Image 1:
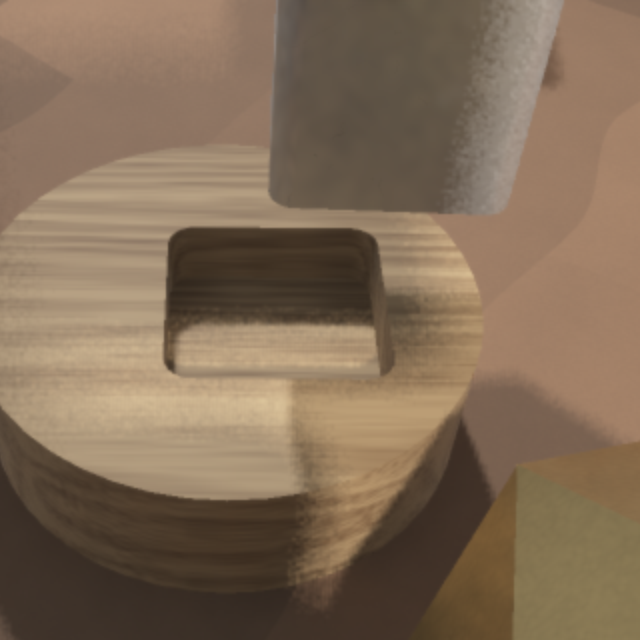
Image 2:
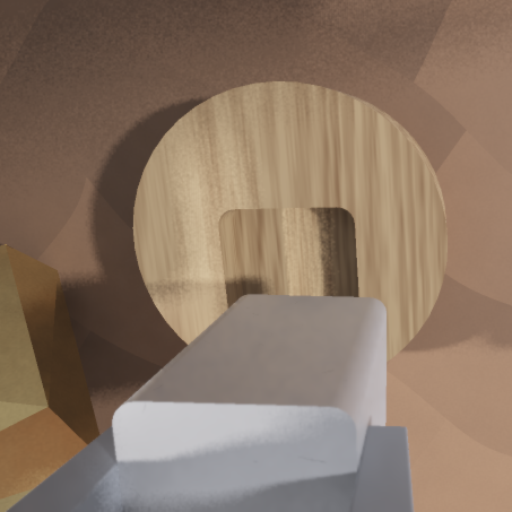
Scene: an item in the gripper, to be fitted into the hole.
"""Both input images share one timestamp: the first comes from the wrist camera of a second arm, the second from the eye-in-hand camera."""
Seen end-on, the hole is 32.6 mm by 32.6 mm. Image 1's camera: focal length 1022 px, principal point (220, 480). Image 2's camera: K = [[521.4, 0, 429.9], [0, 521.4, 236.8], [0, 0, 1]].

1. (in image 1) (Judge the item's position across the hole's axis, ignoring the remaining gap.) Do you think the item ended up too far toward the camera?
No
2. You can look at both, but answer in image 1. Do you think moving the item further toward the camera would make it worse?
No
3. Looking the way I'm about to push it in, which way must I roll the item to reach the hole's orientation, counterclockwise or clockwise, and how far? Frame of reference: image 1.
Counterclockwise, 3°.
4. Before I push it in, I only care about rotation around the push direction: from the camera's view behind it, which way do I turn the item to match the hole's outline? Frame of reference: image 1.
Counterclockwise
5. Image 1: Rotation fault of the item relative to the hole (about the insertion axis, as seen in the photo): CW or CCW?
CW
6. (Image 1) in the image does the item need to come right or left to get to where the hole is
left
